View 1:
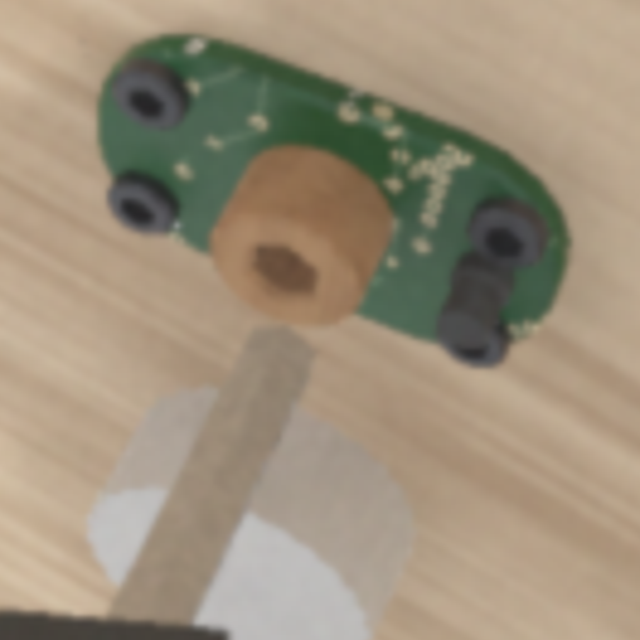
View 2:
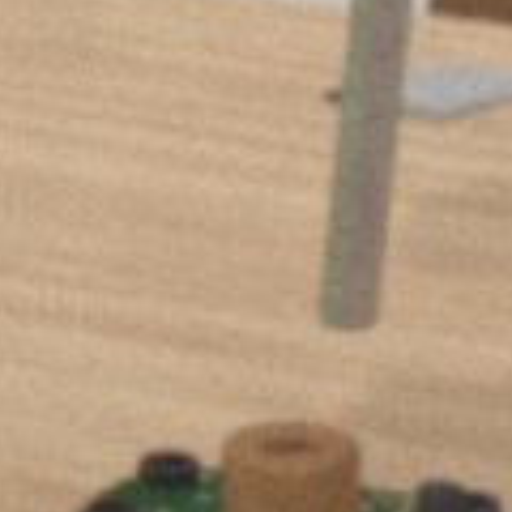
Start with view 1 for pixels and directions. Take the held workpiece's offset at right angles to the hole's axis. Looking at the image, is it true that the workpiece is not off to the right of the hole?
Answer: No
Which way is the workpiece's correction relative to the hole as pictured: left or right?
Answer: Left
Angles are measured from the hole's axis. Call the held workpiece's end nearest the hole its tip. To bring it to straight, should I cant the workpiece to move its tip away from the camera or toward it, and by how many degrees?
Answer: Tip toward the camera, 10°
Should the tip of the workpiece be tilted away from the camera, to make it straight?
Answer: No
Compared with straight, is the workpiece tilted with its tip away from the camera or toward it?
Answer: It's tilted with its tip away from the camera.
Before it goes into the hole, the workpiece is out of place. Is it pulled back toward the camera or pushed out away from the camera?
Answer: Pulled back
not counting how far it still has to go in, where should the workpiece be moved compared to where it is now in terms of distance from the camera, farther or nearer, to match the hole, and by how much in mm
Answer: farther, 5.9 mm
